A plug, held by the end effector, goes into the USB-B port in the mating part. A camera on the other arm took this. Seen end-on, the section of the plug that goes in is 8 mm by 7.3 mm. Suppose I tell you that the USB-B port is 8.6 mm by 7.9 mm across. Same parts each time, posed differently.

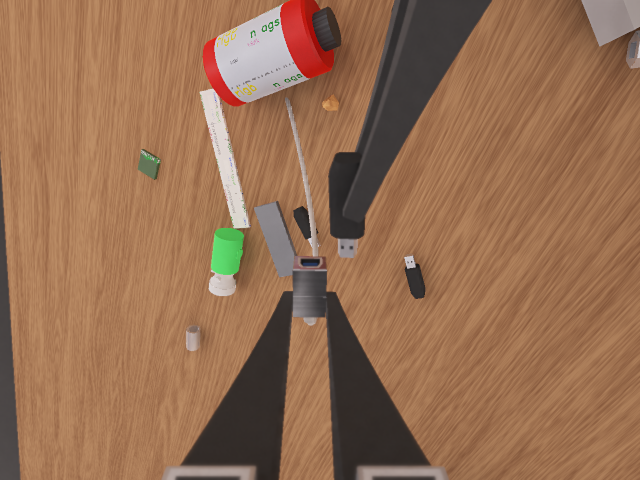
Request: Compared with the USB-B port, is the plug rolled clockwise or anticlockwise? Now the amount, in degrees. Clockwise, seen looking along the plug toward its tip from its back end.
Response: clockwise, 8.2 deg
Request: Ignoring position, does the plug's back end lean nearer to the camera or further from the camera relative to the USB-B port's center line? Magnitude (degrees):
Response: nearer, 16.8 deg
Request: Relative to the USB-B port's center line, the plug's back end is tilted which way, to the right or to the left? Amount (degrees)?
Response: left, 3.2 deg
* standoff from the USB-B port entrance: 7 mm

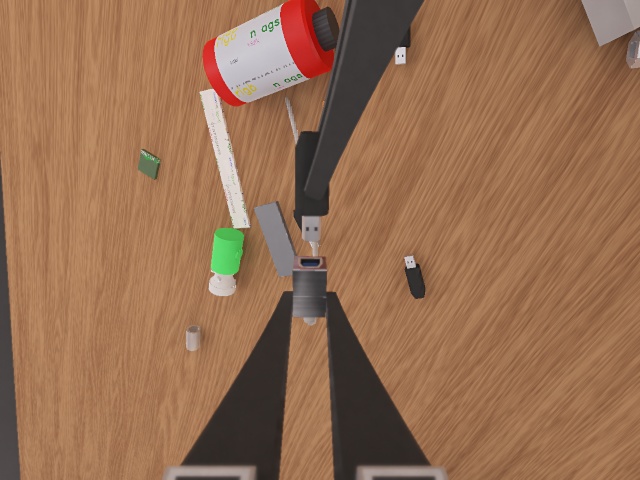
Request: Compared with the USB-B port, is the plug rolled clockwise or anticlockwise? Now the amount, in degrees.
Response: anticlockwise, 2.4 deg
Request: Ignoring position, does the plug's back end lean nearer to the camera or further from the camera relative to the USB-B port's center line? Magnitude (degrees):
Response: 0.0 deg
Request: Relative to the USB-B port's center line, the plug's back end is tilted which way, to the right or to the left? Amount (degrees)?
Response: 0.0 deg
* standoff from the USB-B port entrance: 11 mm

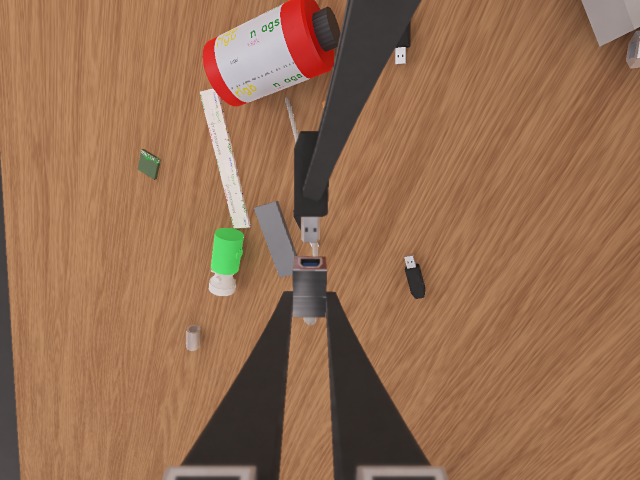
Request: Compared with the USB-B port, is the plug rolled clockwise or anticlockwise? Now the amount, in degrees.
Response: 0.0 deg
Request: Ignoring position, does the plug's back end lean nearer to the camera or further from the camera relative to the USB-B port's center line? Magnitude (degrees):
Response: 0.0 deg
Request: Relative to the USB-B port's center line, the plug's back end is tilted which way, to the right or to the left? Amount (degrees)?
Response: 0.0 deg
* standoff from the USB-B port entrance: 11 mm

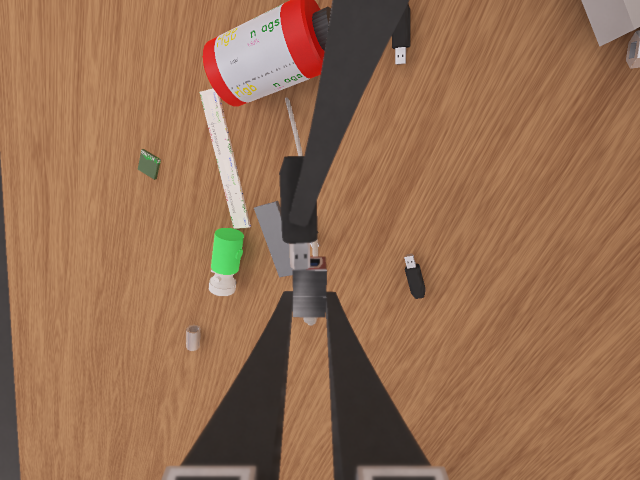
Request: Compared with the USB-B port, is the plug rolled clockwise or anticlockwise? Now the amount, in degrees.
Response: anticlockwise, 7.8 deg
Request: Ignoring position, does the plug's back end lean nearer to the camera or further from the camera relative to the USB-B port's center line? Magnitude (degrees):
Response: further, 3.9 deg
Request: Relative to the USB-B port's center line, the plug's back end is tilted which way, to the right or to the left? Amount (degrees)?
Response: left, 1.8 deg
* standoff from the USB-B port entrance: 3 mm

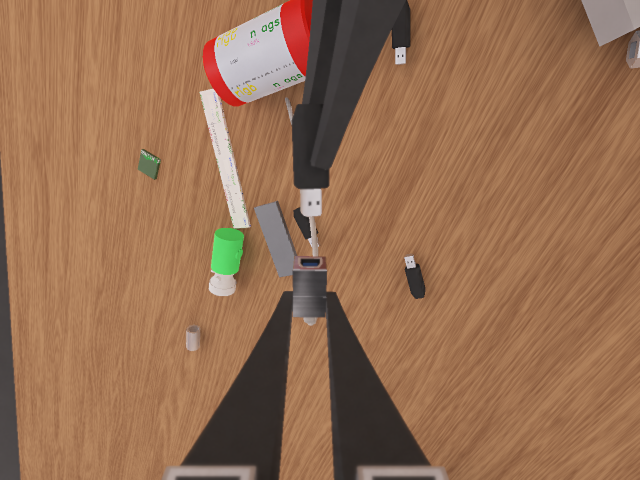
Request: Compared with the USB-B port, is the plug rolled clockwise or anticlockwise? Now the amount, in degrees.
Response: anticlockwise, 15.5 deg
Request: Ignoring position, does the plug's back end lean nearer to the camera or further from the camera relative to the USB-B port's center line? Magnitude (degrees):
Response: further, 3.5 deg
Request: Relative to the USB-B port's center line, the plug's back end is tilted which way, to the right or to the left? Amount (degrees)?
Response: left, 2.0 deg
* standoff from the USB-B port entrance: 21 mm
